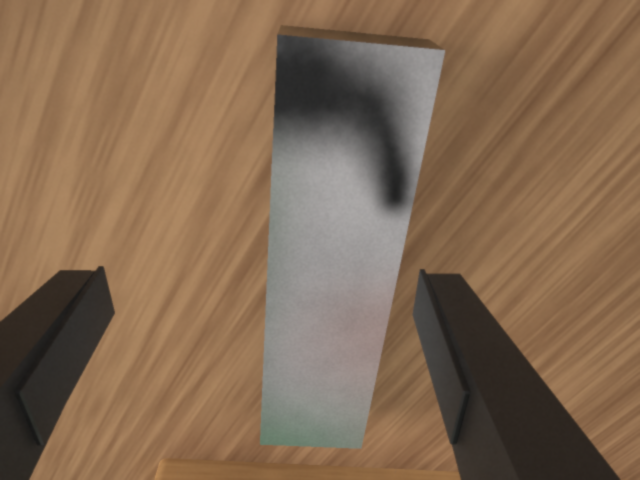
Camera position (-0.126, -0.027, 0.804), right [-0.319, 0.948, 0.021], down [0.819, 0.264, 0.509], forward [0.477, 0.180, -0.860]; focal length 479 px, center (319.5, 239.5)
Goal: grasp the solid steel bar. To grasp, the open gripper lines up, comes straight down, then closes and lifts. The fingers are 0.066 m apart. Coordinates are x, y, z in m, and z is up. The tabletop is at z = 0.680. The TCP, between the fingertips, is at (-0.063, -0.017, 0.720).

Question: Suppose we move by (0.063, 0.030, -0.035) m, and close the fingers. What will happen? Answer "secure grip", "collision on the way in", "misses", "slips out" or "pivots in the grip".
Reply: pivots in the grip

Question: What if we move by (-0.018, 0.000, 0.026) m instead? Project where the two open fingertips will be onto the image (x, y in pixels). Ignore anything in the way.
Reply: (61, 301) and (495, 304)

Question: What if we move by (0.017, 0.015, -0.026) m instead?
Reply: (191, 293) and (421, 295)
